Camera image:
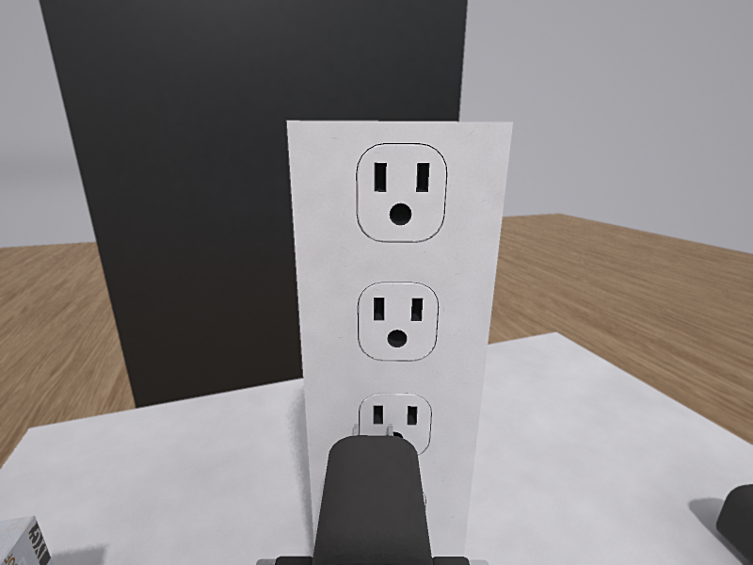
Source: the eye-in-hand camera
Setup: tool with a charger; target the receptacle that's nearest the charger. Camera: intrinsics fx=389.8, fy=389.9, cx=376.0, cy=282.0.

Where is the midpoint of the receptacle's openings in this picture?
(394, 426)
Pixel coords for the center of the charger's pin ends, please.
(373, 441)
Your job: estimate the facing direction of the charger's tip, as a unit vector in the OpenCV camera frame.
[0.00, -0.32, 0.95]
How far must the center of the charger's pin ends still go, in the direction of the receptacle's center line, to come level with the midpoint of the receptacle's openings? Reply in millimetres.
1.6 mm
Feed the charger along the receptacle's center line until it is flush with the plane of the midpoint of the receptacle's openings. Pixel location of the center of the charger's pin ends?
(373, 438)
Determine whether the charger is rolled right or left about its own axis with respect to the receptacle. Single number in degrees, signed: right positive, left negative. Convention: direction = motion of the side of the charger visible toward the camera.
0
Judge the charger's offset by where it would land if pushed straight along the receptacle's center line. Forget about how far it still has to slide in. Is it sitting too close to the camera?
No
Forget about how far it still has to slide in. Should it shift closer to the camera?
Yes
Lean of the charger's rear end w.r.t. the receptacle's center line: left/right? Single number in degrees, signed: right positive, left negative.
1
